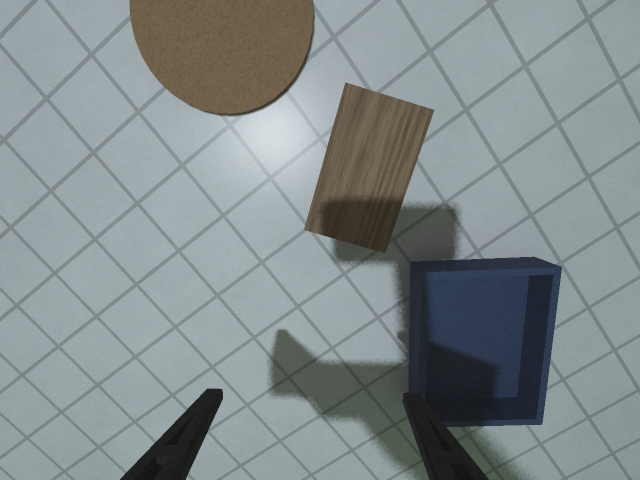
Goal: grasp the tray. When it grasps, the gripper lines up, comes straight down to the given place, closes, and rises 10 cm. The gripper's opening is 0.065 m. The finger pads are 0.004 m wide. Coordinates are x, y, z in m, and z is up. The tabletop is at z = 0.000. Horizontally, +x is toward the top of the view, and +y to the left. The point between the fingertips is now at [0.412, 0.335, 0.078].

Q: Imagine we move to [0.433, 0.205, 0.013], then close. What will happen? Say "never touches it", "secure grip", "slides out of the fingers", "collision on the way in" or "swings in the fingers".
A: secure grip

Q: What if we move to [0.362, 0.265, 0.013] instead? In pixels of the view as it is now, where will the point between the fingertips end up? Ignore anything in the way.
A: [432, 391]

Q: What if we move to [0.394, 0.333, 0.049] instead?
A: [319, 386]
